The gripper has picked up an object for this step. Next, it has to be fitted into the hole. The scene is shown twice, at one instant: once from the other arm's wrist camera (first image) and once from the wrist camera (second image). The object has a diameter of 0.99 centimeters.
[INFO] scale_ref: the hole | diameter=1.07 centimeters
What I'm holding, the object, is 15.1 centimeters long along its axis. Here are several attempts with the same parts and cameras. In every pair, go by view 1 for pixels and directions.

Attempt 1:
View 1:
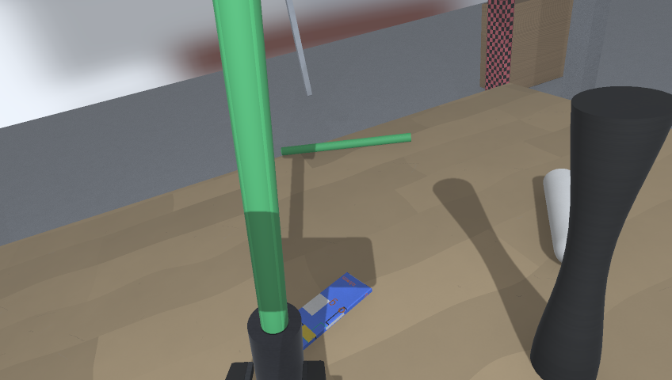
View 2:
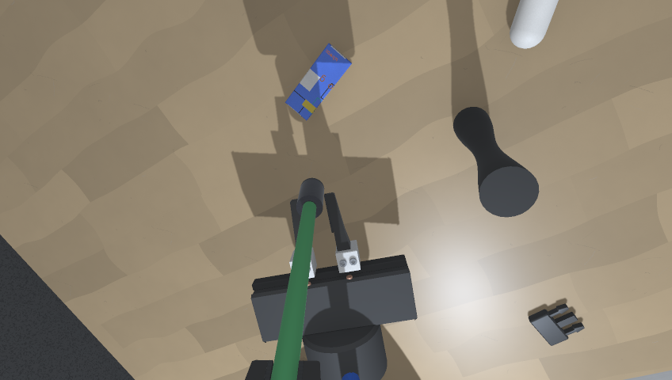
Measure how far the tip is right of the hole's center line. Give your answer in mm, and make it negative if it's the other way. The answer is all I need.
0.0
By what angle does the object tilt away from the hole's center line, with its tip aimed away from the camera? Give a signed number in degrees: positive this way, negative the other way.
0
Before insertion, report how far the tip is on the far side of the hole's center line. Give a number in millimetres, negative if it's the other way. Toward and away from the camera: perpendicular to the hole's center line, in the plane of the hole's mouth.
0.0
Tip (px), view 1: (274, 321)
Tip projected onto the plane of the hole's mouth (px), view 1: (274, 322)

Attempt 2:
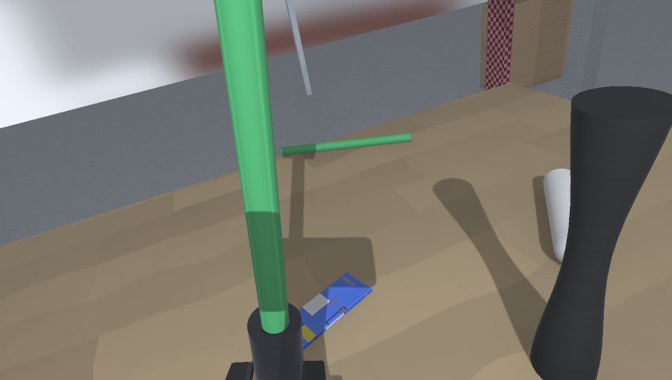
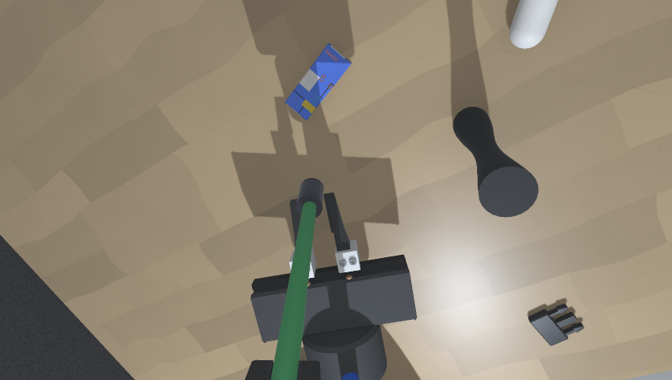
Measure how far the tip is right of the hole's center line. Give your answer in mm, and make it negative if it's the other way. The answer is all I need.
0.3
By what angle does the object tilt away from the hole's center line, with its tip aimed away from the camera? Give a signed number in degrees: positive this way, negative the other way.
0
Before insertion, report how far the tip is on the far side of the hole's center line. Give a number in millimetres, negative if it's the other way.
-0.1
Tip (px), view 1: (275, 321)
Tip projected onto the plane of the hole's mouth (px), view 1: (275, 322)

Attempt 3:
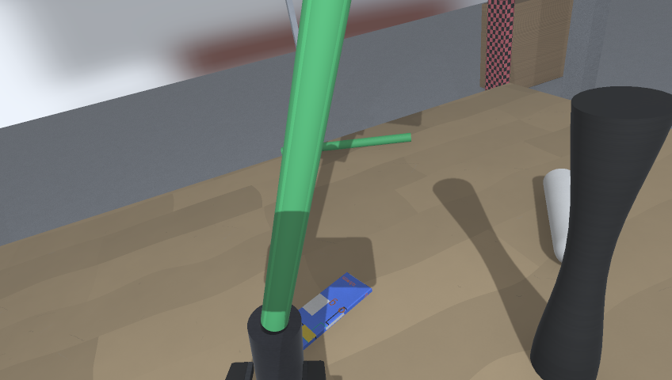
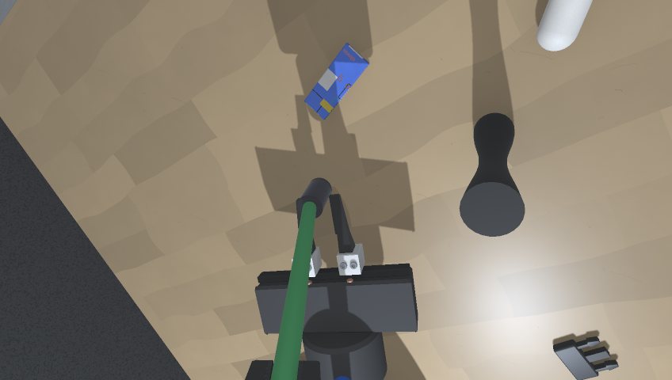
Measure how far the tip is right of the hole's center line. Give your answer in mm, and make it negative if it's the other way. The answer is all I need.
0.1
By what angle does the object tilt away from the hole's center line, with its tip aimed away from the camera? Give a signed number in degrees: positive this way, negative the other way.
4
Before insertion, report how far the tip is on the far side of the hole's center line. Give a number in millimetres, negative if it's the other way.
0.3
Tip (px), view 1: (274, 319)
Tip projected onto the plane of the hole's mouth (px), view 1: (274, 321)

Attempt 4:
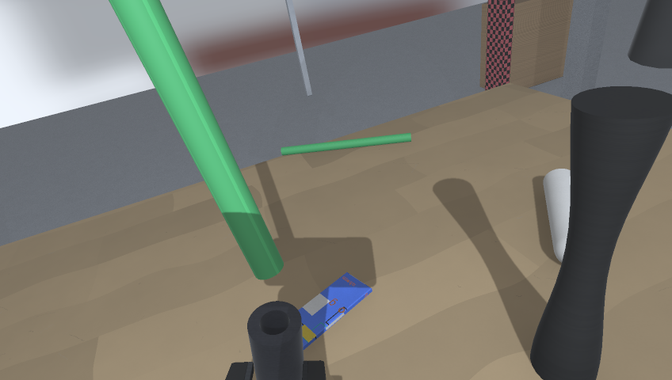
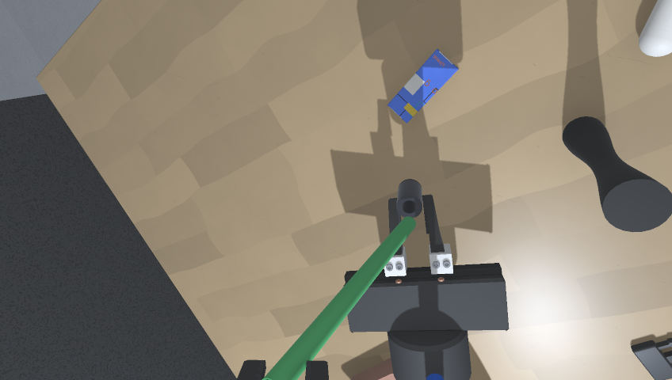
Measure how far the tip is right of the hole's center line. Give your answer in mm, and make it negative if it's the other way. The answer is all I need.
0.3
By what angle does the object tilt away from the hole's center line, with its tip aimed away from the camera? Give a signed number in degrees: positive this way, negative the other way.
-8
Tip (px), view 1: (269, 268)
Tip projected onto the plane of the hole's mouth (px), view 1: (275, 322)

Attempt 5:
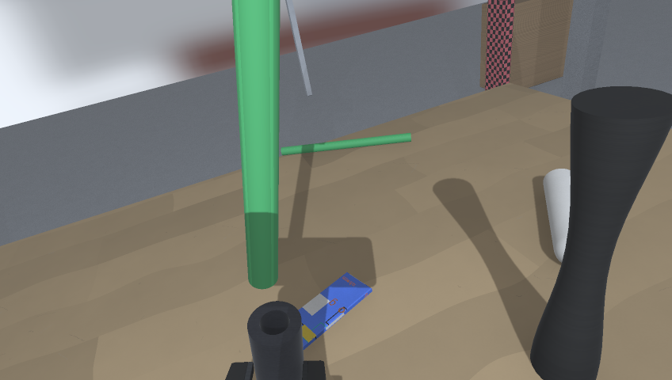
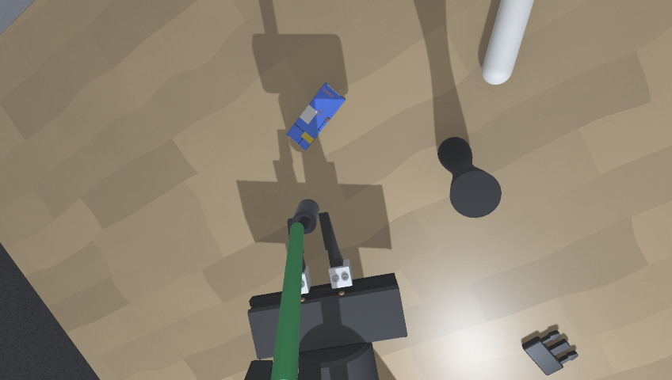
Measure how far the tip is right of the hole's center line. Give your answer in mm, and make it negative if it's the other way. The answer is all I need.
-2.0
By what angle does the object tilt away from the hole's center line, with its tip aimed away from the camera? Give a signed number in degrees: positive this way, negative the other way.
3
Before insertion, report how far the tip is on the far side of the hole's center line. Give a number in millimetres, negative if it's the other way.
3.4
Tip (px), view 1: (263, 277)
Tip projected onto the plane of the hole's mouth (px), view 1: (268, 315)
